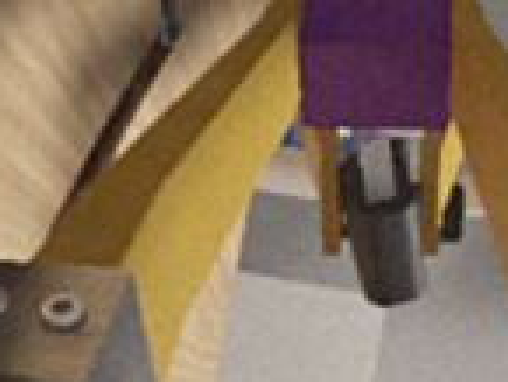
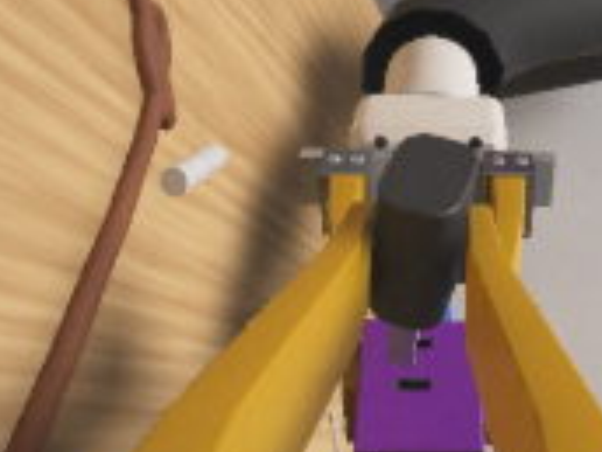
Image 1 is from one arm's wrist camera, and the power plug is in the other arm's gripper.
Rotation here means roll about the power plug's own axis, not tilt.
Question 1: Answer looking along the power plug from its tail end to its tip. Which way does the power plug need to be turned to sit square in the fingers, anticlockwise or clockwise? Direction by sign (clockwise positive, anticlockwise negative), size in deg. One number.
-14
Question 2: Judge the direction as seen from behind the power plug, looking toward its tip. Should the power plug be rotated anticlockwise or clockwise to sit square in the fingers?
anticlockwise
